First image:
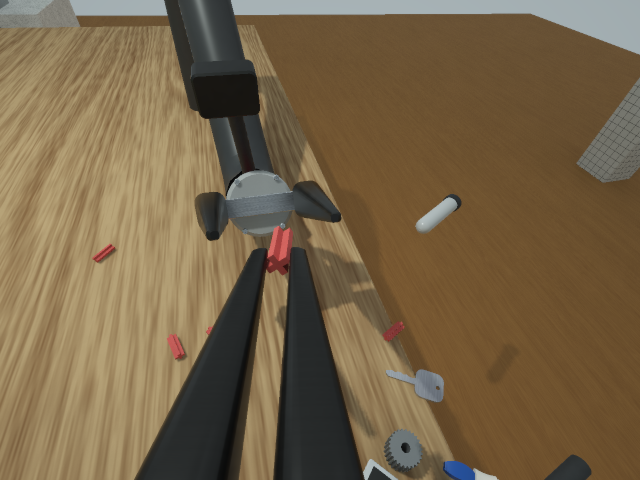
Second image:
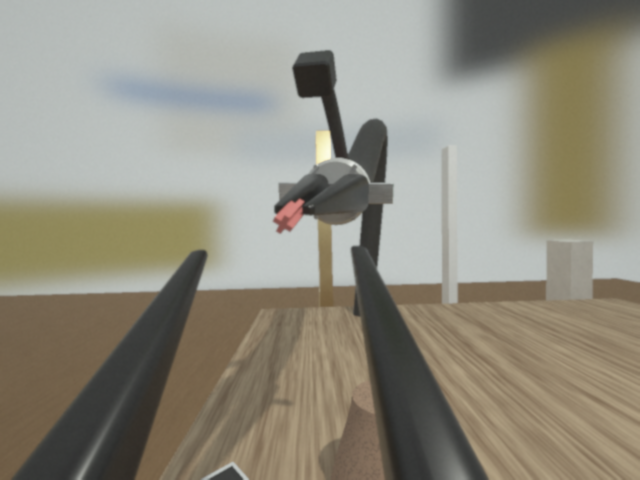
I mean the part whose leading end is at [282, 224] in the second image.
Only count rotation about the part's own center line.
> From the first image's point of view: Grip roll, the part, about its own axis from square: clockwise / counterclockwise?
Counterclockwise
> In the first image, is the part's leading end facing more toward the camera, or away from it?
Away
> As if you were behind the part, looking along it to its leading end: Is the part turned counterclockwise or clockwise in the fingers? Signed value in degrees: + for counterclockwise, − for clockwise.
31
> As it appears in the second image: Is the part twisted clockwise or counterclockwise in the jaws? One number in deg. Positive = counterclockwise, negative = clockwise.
-31
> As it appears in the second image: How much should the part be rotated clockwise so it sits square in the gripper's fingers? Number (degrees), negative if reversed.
-31
